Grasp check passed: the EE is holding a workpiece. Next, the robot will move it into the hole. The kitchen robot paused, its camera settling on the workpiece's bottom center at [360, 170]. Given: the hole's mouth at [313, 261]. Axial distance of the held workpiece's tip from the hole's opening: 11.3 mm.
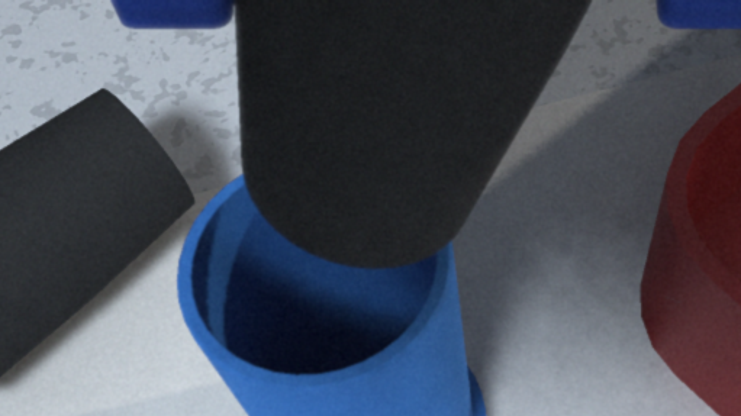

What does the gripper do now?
Tilt the workpiece's tail end 18.4 deg left, pivoting on its bottom. Shift the workpiece 7.1 mm left and 0.6 mm toward the camera. Then guide it straight in.
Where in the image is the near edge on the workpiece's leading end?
[391, 268]
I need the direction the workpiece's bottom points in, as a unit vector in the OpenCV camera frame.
[-0.24, 0.42, 0.87]
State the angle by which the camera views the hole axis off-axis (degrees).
33.4 deg
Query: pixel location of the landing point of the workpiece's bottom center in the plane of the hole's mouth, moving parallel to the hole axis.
[376, 237]
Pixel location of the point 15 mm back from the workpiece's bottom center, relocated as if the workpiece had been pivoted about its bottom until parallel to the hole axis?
[330, 54]
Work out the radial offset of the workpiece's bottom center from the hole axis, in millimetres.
7.1 mm
